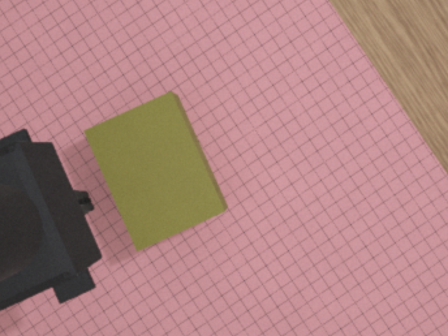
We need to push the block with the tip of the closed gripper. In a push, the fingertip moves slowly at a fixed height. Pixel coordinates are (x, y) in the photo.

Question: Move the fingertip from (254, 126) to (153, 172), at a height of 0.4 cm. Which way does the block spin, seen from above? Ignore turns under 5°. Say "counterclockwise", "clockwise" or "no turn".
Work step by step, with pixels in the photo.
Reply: In the photo, it goes mostly left.
The center of mass is at (158, 170).
The push's line passes through the center of mass.
Pushing left, through the center of mass, slides it with almost no turn.
Answer: no turn
